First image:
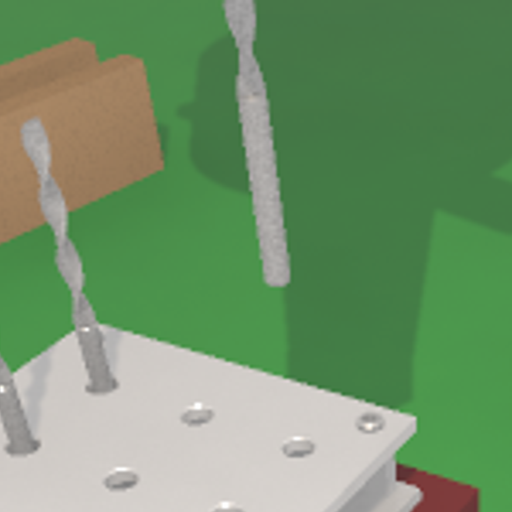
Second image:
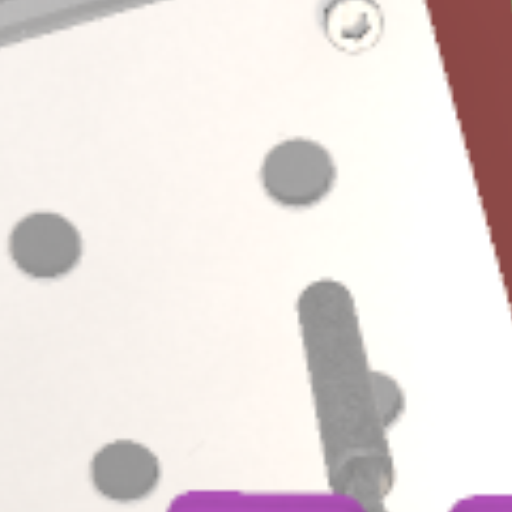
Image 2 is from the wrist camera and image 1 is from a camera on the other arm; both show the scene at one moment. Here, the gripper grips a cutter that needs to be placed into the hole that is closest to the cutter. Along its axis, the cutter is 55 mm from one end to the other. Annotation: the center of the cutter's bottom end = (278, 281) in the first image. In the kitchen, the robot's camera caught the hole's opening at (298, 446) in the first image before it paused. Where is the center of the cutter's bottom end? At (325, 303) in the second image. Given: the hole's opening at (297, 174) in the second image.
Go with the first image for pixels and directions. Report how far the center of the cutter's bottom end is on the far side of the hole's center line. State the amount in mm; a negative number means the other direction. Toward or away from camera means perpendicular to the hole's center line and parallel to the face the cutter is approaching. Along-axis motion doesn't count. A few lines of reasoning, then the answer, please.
The first image: leading end at (278, 281), hole at (298, 446)
The second image: leading end at (325, 303), hole at (297, 174)
Let g be the gap along the axis, d the offset away from the first image's camera, and s the offset to the right in the first image
s ≈ 0.5 mm
In the first image it looks 22.6 mm out along the axis: 0.84 g + 0.55 d = 22.6
In the second image it looks 8.5 mm out along the axis: 0.34 g - 0.68 d - 0.65 s = 8.5
Solving: g = 26.7 mm, d = 0.4 mm
Final answer: +0.4
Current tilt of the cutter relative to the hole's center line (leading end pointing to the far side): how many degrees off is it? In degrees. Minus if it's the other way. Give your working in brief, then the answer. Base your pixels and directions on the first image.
If it were straight, the cutter would be seen about 64° from end-on
It's seen about 63° from end-on
Its tail end leans 64 - 63 = 1° to the near side, so its leading end points to the far side
Final answer: +1
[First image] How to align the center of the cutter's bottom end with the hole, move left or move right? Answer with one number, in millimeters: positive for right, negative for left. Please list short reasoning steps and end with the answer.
Leading end at (278, 281), hole at (298, 446)
Gap along the axis ≈ 26.8 mm
Pushed straight in, it lands at (301, 445)
Its miss has a component of 3.0 px right
Scale that way ≈ 6.29 px/mm
Offset = 3.0 / 6.29 = 0.5 mm
Final answer: -0.5
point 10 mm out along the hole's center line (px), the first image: (290, 390)
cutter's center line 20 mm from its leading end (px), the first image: (257, 132)
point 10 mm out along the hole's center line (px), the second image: (307, 221)
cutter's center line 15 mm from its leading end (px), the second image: (346, 403)
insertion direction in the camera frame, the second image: [-0.12, -0.26, 0.96]
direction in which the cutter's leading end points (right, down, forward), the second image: [-0.12, -0.26, 0.96]
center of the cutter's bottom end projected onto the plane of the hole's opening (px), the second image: (297, 166)
